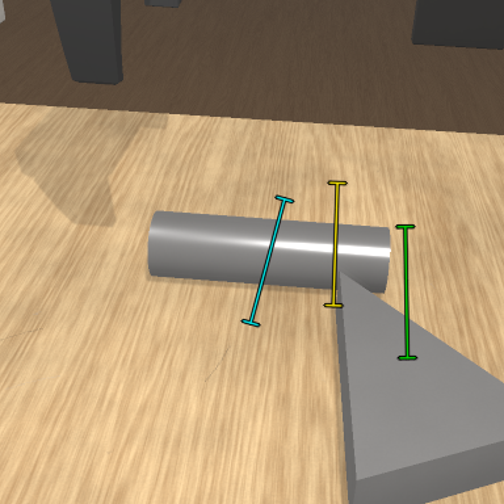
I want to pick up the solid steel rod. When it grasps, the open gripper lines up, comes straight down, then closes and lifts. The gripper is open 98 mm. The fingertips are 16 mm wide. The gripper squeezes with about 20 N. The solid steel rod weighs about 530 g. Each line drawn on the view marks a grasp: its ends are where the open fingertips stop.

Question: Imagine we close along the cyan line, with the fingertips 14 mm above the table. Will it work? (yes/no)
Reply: yes
